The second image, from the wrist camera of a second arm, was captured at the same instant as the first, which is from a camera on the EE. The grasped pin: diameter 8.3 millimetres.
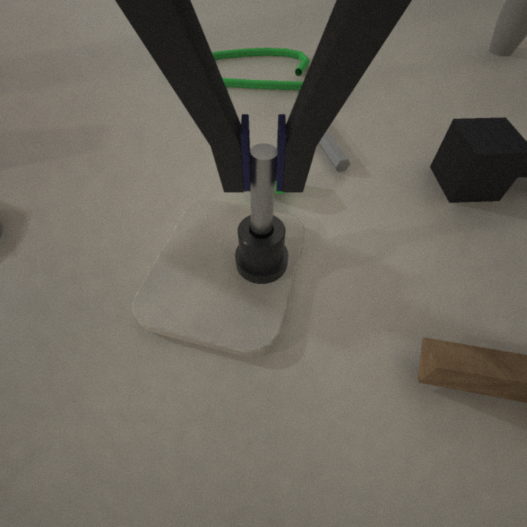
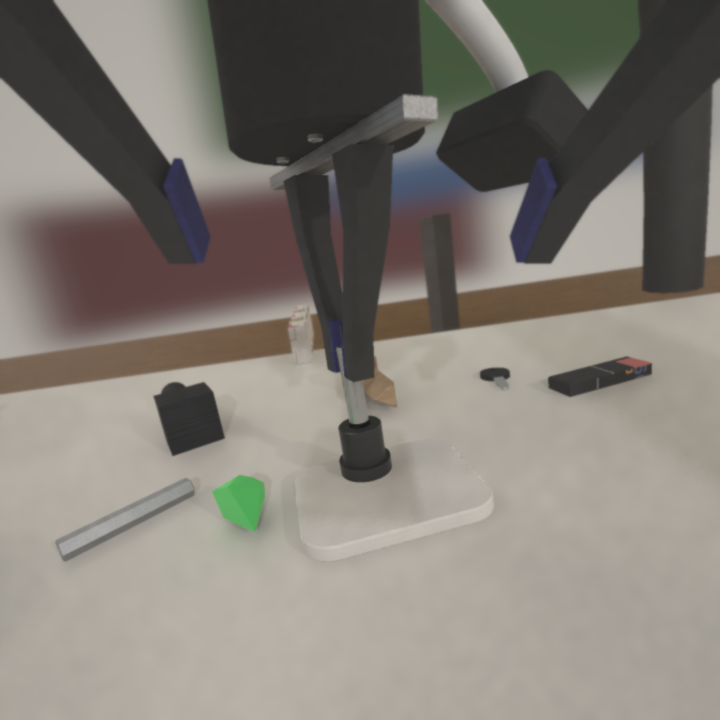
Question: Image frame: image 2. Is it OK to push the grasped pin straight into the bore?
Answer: Yes. It's lined up and straight, so slide it straight in.
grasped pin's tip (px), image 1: (261,226)
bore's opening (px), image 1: (261,229)
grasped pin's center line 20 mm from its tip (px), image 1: (262,185)
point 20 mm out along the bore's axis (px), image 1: (261,189)
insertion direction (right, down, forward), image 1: [0.00, 0.59, 0.81]
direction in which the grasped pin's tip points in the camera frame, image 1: [-0.03, 0.59, 0.80]
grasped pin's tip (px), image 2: (358,420)
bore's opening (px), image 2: (359,423)
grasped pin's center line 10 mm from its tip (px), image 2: (355,398)
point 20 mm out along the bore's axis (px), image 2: (352,379)
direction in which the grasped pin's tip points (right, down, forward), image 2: [0.16, 0.96, 0.24]
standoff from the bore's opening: 1.8 mm
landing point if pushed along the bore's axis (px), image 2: (359,423)
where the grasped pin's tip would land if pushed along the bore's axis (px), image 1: (261,229)
